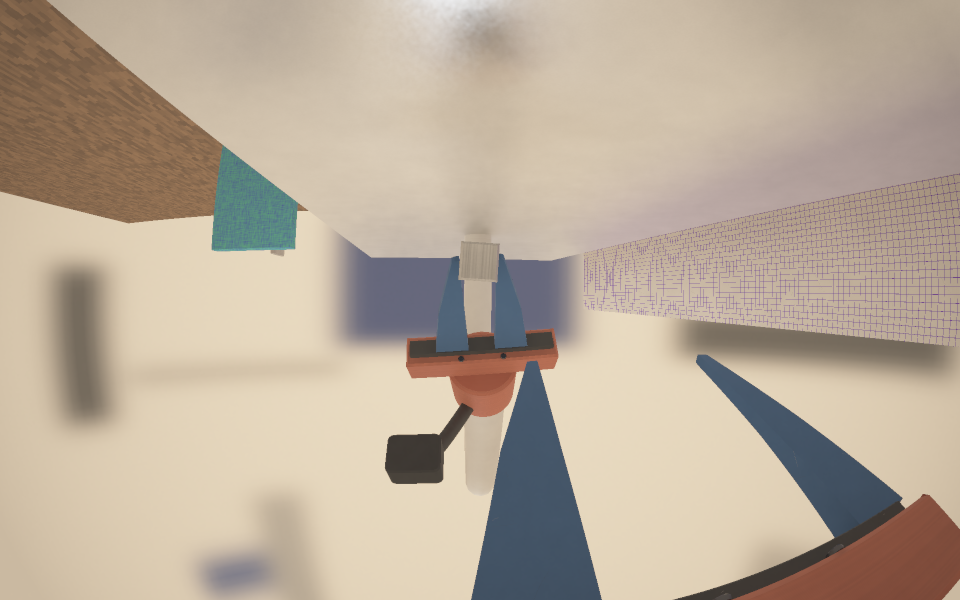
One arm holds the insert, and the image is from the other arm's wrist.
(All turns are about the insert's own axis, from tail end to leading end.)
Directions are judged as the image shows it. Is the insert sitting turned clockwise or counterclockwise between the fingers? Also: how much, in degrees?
clockwise, 8°
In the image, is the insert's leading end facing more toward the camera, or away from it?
toward
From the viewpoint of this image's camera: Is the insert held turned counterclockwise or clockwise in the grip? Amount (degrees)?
clockwise, 8°
